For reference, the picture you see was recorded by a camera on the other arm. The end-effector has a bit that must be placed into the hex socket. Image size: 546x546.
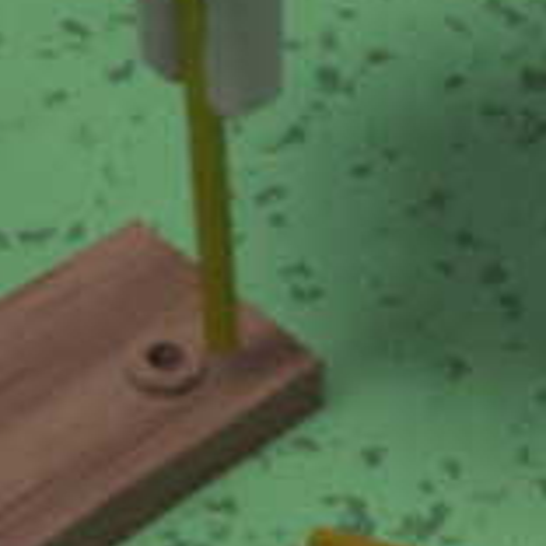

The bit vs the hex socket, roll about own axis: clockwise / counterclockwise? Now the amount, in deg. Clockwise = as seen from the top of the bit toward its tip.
Unclear from this view: somewhere between 5 degrees clockwise and 27 degrees counterclockwise. A closer look or another angle would help.
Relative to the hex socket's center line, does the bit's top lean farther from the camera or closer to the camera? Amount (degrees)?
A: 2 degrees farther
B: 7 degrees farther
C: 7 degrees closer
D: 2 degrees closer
D
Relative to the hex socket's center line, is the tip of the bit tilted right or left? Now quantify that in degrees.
2 degrees right
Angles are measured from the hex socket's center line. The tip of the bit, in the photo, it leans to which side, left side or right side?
right
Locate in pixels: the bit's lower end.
(222, 344)
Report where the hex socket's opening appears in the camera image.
(165, 354)
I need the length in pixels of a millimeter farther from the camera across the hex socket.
6.0
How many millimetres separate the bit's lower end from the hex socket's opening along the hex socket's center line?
2.5 mm
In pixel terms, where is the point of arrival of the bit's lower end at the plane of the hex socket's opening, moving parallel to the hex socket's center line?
(222, 360)
